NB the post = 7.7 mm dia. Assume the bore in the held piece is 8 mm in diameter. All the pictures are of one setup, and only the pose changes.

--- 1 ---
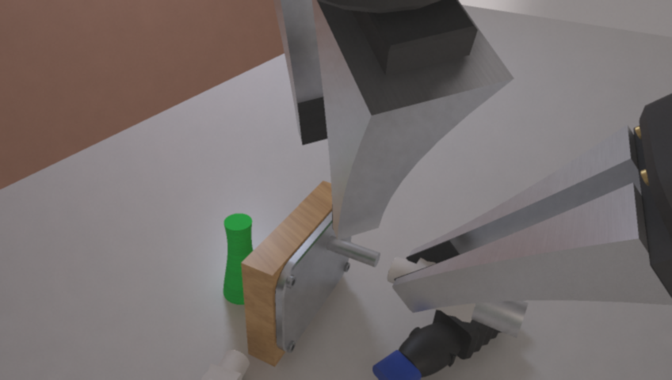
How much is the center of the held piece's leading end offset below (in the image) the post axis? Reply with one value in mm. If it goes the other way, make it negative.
1.6

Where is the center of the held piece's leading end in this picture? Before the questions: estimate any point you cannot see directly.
[392, 269]

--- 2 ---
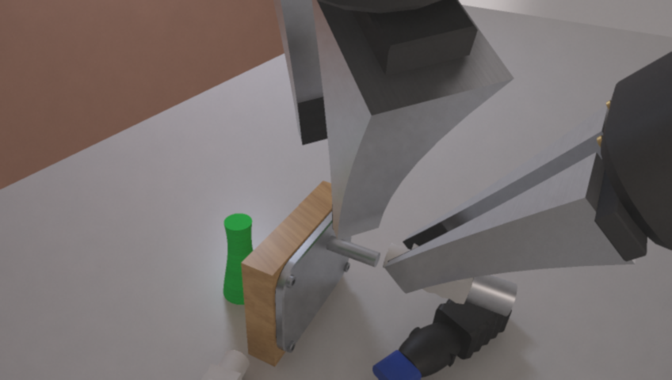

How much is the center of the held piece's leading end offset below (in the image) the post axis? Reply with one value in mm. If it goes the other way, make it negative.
-3.7

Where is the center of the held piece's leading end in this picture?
[386, 255]

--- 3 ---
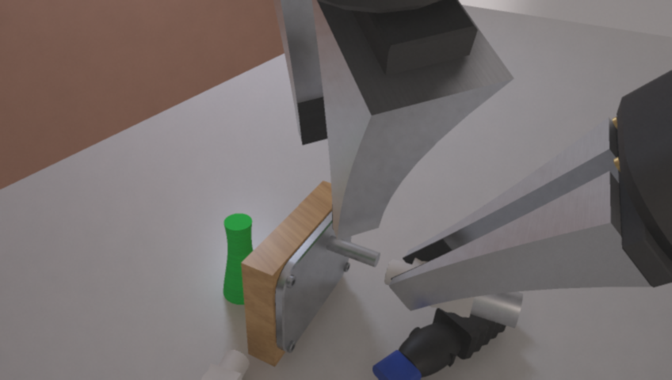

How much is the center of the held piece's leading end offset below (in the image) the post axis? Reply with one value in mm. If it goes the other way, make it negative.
3.4

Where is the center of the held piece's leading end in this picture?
[388, 271]

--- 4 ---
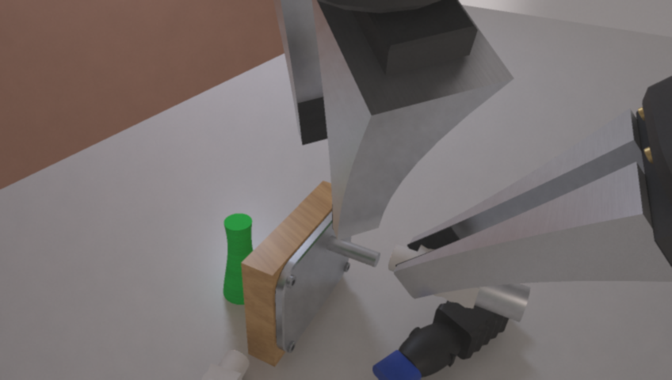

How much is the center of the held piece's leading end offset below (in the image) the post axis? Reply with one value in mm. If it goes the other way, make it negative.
-3.7

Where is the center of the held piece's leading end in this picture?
[392, 257]

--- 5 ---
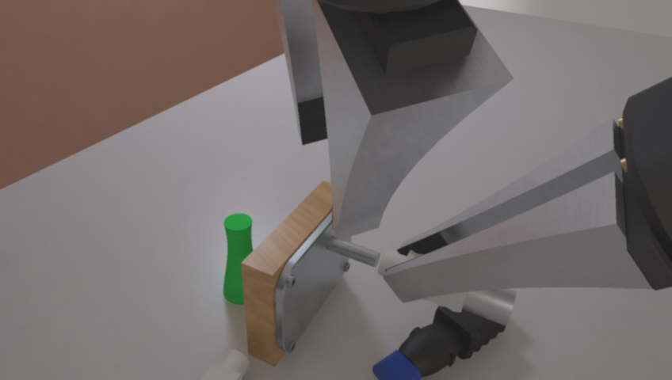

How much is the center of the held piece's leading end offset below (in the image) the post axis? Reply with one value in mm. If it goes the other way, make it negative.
0.0

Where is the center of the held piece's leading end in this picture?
[382, 262]
